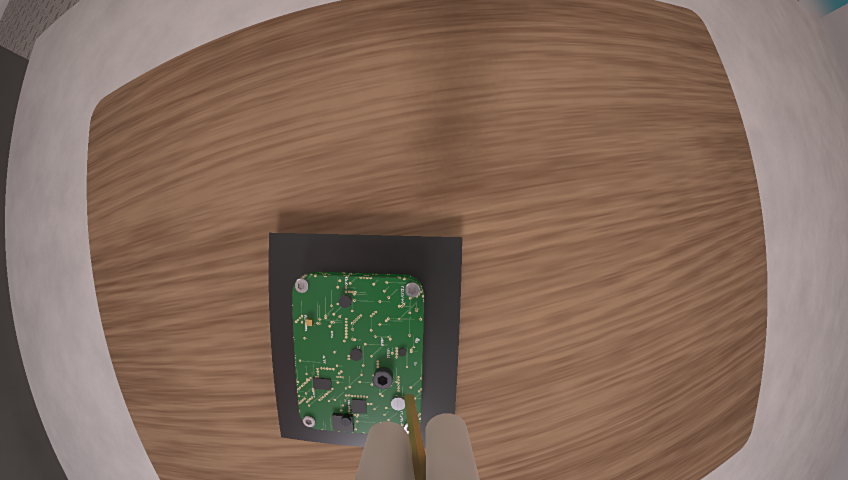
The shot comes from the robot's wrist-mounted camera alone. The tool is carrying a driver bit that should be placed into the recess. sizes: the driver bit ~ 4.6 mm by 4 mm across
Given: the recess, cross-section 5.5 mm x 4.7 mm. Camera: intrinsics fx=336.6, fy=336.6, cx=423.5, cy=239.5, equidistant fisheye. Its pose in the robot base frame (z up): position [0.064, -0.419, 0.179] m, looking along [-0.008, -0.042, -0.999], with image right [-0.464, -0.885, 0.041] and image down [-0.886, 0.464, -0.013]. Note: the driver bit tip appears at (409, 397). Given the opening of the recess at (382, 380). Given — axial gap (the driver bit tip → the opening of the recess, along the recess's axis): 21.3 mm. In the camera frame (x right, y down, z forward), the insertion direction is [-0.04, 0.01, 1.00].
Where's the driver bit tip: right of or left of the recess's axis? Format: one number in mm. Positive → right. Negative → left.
+12
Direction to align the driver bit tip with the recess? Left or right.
Left
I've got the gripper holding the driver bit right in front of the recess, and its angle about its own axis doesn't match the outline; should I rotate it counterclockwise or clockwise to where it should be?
Rotate it 11° clockwise.
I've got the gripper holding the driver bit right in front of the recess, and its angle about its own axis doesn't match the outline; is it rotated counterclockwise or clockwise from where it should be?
It's rotated 11° counterclockwise from where it should be.
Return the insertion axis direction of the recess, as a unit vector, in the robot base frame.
[0.00, 0.00, -1.00]
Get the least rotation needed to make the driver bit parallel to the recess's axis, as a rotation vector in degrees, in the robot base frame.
[-3, 2, 0]
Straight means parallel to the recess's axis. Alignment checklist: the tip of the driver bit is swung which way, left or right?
left
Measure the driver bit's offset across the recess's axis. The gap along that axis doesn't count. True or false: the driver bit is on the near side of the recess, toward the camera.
True
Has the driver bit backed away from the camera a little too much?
No
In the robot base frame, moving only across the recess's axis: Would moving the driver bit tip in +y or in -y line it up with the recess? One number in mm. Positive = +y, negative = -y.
+12
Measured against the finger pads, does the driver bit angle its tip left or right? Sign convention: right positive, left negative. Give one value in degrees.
-6
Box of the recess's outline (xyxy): [377, 375, 387, 385]
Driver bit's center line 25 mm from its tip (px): (414, 430)
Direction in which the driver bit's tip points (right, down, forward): [-0.11, 0.00, 0.99]
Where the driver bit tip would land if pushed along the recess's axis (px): (409, 377)
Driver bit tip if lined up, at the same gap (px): (378, 400)
